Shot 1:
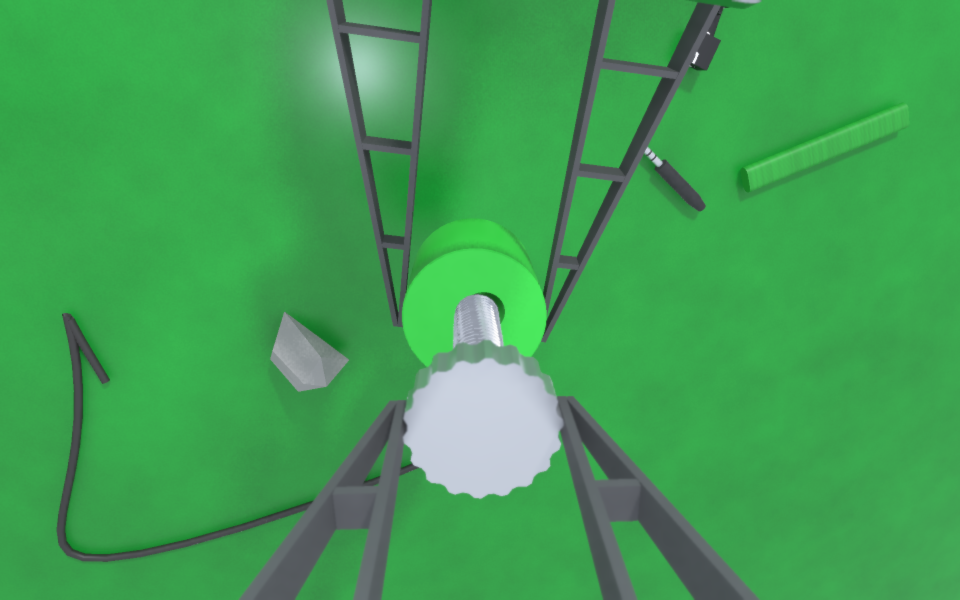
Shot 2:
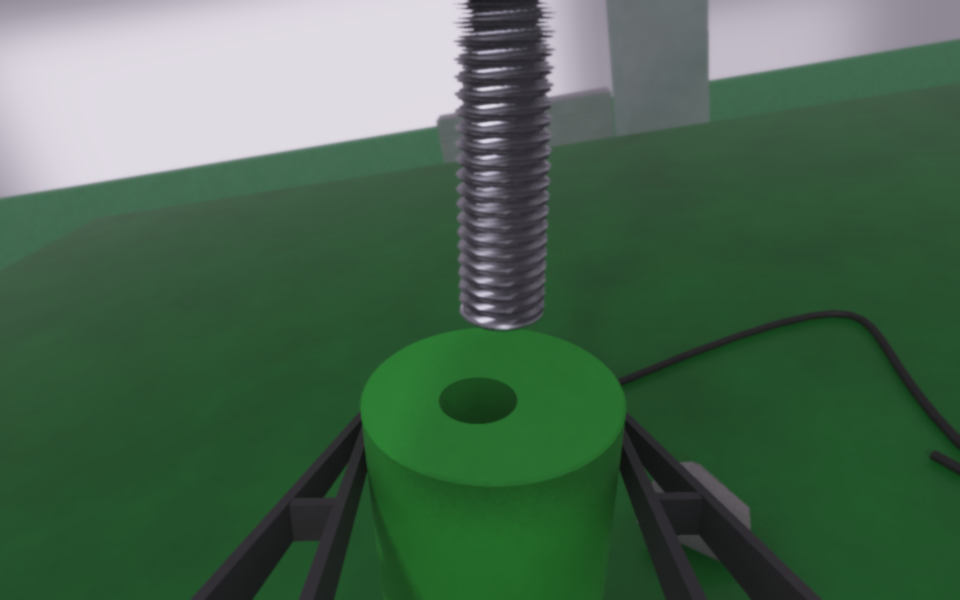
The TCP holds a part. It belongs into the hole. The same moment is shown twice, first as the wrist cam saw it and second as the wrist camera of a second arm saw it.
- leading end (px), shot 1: [476, 314]
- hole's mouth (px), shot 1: [483, 312]
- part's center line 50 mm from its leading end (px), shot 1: [481, 408]
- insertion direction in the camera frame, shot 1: [-0.03, -0.34, 0.94]
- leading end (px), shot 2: [501, 312]
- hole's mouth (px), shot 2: [478, 399]
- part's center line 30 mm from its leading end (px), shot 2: [503, 87]
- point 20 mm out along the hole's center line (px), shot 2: [476, 289]
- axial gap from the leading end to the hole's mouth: 20 mm
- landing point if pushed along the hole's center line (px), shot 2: [500, 424]
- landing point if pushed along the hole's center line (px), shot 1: [474, 290]

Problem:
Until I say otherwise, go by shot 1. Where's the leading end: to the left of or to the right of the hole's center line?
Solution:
left

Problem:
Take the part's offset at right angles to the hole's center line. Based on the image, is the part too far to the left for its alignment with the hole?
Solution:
Yes

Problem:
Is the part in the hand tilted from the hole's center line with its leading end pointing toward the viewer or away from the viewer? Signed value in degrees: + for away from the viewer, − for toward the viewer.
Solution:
0

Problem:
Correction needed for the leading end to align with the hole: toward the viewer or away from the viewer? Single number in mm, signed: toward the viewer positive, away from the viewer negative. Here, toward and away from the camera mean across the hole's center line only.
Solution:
-7
